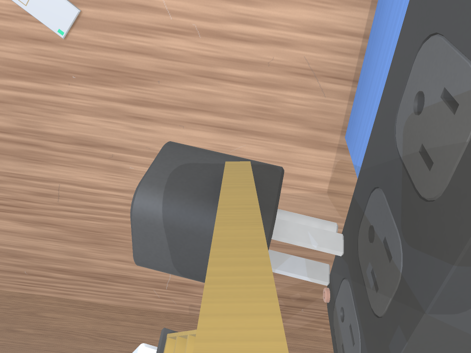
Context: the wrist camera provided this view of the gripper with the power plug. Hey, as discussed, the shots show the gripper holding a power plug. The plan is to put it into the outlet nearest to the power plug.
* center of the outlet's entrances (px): (376, 250)
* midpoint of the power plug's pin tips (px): (336, 246)
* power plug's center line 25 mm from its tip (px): (248, 225)
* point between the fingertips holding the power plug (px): (238, 217)
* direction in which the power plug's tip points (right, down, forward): [0.97, 0.23, -0.08]
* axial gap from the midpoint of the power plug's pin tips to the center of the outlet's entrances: 10 mm
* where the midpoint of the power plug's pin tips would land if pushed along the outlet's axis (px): (374, 248)
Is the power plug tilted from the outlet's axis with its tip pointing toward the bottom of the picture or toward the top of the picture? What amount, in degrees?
10.4 deg down
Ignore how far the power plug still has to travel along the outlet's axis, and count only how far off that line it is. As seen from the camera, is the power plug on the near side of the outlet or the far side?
far
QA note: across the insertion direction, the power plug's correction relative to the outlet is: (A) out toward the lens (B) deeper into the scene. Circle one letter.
A
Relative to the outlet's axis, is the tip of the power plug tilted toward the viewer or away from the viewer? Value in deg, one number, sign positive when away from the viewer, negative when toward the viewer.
-1.4
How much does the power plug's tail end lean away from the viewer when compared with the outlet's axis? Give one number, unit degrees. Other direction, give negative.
+1.4
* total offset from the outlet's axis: 2 mm
